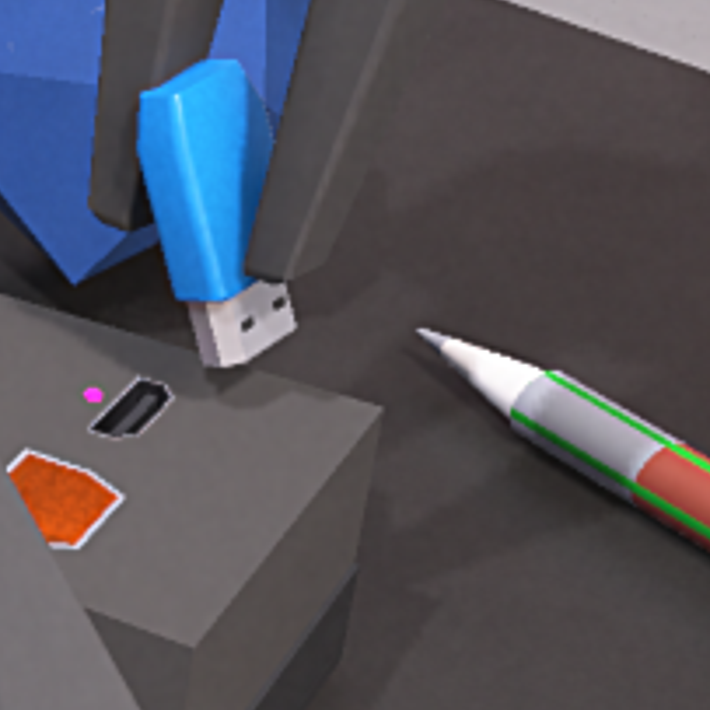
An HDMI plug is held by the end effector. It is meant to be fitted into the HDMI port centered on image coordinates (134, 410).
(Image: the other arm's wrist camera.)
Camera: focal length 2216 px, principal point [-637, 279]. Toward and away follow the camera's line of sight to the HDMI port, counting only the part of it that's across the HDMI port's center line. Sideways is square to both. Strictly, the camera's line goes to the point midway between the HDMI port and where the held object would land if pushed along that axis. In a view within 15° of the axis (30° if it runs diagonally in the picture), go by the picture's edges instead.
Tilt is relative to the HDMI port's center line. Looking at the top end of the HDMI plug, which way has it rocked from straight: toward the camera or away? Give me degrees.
Away from the camera, 7.1°

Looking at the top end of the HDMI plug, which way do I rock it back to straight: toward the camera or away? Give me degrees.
Toward the camera, 7.1°
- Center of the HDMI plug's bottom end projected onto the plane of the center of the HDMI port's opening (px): [247, 400]
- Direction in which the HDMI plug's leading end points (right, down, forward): [0.32, 0.92, 0.24]

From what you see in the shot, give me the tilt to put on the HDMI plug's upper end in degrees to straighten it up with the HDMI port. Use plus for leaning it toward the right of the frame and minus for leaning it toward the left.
19.6°

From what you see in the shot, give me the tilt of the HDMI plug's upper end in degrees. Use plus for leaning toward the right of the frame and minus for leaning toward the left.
-19.6°
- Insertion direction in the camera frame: [0.06, 0.87, 0.48]
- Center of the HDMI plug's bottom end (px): [255, 344]
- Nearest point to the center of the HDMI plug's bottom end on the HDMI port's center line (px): [141, 354]
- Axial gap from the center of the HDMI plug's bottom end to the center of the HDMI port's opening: 0.0080 m
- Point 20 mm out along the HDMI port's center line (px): [152, 267]

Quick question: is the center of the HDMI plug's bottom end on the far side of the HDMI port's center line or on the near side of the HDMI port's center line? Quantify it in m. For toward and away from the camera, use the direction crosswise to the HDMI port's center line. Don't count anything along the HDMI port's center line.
0.0060 m to the far side

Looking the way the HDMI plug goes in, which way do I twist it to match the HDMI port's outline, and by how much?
Counterclockwise, 14.8°
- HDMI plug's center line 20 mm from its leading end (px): [217, 192]
